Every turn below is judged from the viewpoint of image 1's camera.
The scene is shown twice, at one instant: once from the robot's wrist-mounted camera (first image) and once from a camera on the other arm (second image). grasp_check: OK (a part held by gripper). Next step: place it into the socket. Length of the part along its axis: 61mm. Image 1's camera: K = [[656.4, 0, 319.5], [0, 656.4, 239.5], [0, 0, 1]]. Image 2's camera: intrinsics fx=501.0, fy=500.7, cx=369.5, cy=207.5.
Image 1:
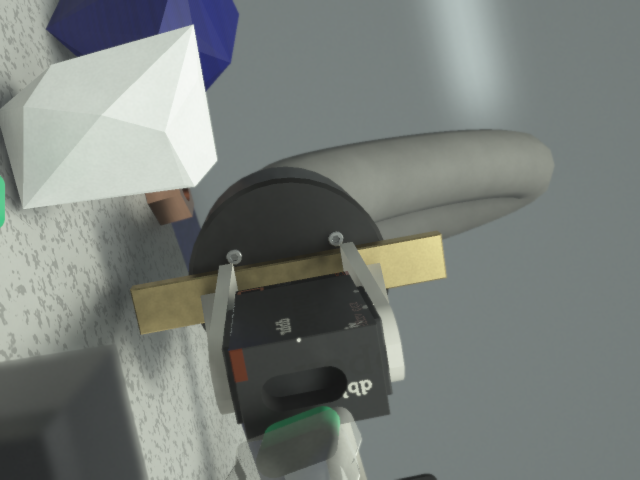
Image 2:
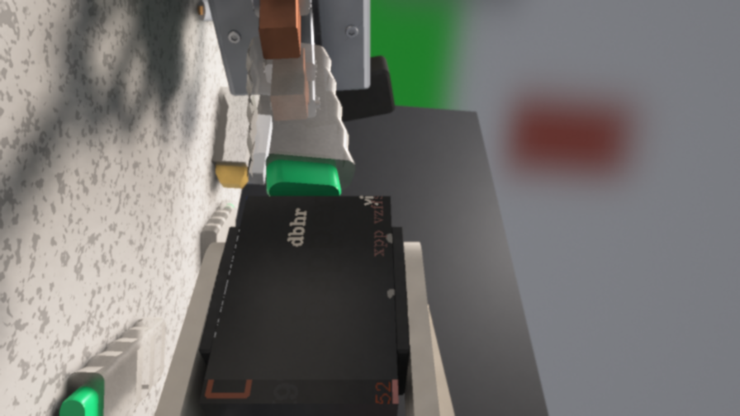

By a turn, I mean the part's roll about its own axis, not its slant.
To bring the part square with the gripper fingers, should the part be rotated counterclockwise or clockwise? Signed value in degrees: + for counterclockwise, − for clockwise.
-15

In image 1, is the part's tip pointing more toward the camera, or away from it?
Away

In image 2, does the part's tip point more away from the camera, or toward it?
Toward

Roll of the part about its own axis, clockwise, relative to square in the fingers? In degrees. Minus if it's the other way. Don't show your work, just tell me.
-15
